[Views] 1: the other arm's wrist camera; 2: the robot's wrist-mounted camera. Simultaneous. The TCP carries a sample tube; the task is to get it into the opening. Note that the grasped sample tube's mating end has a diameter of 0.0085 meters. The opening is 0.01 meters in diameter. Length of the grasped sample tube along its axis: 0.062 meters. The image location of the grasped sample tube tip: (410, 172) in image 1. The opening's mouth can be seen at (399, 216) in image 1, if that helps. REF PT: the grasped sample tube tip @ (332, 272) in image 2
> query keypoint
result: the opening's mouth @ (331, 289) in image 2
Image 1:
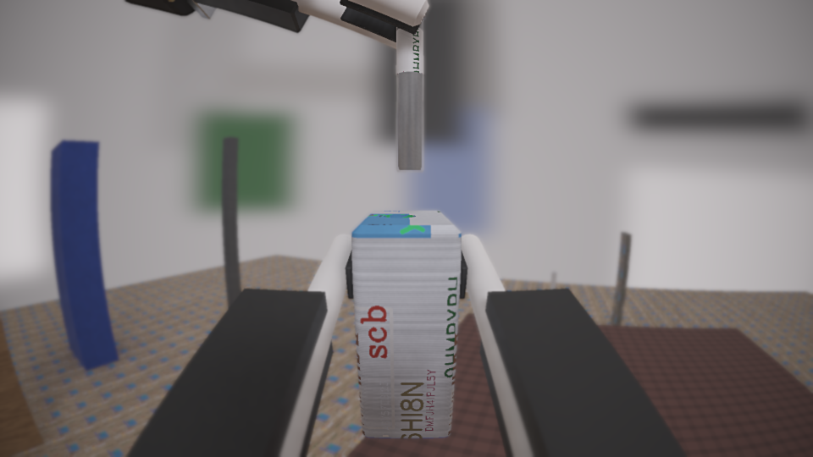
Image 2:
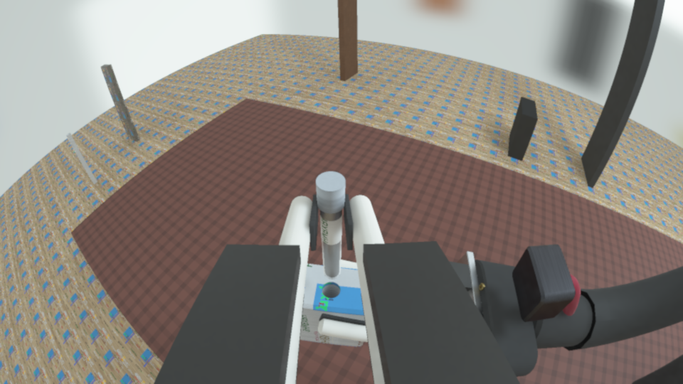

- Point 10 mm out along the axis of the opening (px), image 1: (399, 183)
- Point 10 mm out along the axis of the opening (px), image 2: (330, 281)
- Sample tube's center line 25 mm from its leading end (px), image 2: (331, 244)
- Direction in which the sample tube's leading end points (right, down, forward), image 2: [-0.02, 0.72, 0.70]
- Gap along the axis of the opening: 13.4 mm
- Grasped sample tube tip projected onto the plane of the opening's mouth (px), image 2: (332, 284)
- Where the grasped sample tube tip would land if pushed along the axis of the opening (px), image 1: (409, 216)

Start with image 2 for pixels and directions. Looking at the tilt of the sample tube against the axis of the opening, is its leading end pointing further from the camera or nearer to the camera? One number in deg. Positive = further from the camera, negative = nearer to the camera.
0

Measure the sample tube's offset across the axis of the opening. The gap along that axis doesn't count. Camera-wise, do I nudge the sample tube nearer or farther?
nearer
